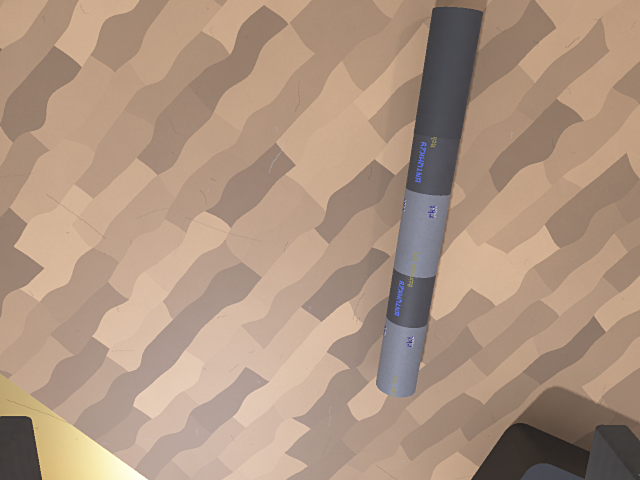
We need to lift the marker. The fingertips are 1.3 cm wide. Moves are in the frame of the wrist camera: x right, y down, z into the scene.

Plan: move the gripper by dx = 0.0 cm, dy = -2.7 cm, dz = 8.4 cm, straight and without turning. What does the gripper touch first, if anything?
Nothing

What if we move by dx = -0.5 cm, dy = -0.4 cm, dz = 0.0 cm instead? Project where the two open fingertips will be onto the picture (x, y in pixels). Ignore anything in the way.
(12, 432) and (561, 440)

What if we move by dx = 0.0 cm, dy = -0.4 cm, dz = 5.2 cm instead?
(133, 366) and (497, 372)
